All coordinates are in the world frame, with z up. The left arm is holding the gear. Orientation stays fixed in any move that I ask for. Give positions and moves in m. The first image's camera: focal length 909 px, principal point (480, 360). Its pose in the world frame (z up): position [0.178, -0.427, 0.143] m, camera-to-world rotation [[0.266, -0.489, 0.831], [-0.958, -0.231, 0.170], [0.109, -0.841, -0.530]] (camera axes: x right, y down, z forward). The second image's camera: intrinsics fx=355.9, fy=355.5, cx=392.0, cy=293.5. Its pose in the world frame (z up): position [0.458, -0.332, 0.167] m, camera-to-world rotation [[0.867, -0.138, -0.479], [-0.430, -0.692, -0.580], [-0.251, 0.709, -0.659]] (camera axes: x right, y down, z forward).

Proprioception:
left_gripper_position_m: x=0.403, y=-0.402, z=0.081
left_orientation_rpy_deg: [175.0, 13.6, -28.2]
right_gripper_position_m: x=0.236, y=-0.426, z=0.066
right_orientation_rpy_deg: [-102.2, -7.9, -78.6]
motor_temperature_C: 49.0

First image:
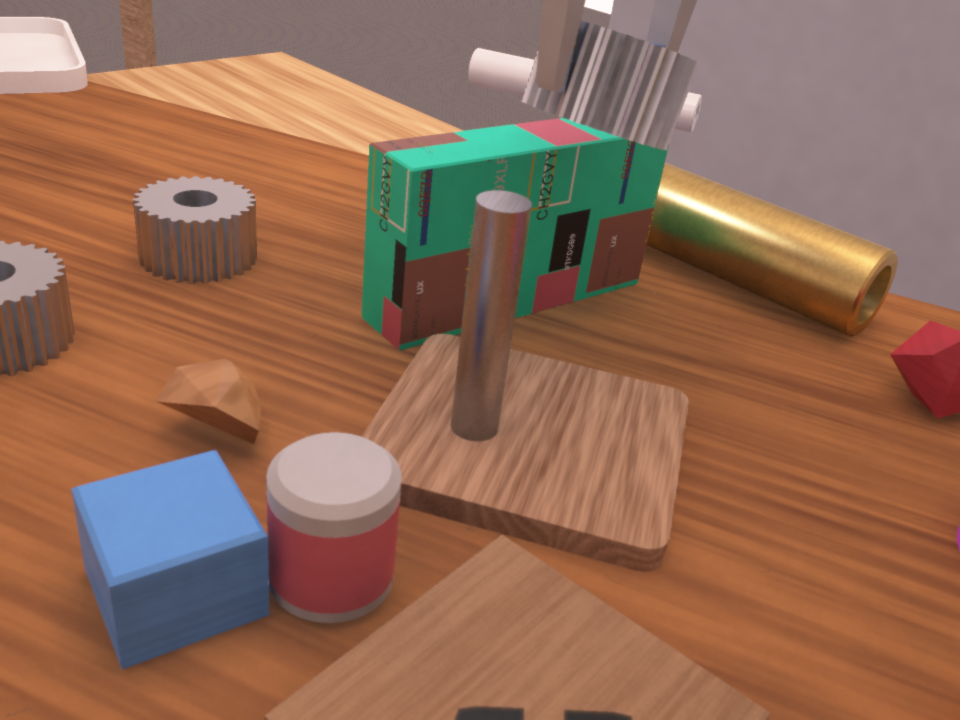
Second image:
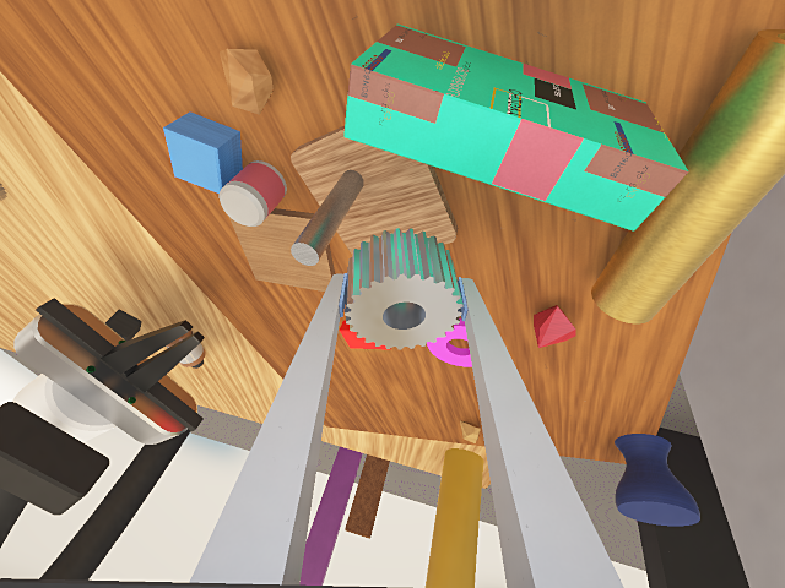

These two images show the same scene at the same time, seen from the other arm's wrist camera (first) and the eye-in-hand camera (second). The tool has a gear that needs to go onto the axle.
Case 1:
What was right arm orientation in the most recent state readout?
[-102.2, -7.9, -78.6]
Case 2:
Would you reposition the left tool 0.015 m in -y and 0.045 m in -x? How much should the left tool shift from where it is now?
x=-0.045, y=-0.015, z=0.000
